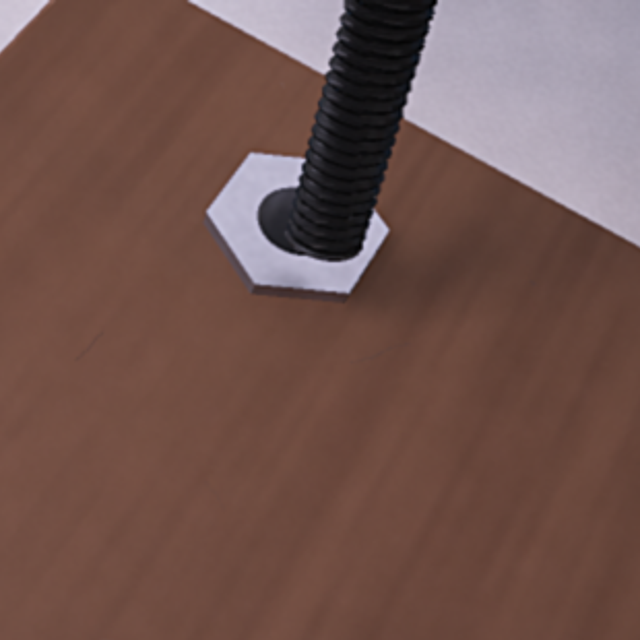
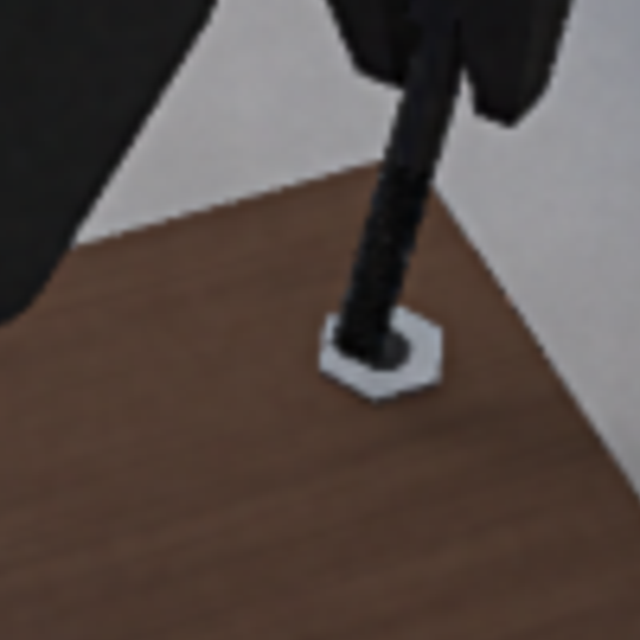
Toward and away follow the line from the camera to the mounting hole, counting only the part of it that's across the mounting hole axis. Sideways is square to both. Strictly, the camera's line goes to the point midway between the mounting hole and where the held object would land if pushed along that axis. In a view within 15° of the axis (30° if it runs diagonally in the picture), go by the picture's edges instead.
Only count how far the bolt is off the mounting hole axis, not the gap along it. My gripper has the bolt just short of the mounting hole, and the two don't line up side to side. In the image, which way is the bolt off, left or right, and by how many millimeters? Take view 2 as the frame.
Left, 2.4 mm
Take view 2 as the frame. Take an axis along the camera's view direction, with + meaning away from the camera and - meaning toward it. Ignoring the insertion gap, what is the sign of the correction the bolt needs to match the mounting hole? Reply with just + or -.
+
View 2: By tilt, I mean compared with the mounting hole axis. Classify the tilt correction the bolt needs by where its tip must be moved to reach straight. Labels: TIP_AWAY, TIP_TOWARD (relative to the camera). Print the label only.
TIP_AWAY
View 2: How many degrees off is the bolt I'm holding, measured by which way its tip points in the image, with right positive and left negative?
-11°
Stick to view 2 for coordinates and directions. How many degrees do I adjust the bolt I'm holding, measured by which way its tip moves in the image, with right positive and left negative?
11°
